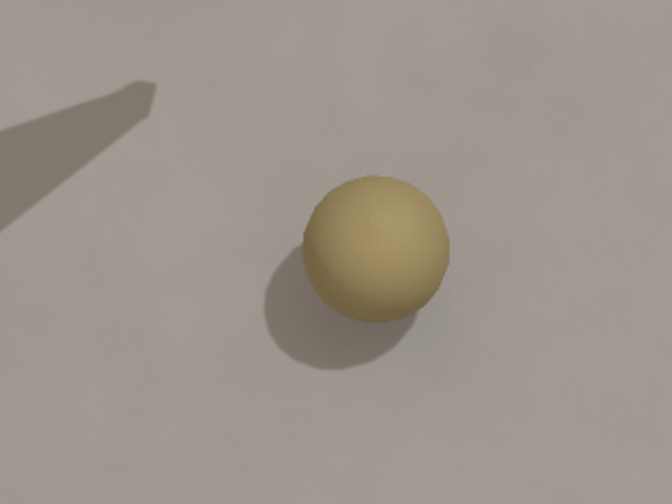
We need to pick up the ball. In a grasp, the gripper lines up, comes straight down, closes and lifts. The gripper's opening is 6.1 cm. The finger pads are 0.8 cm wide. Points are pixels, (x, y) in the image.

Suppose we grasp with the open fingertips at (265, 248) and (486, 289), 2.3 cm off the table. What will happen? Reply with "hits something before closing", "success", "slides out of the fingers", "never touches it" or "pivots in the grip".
success
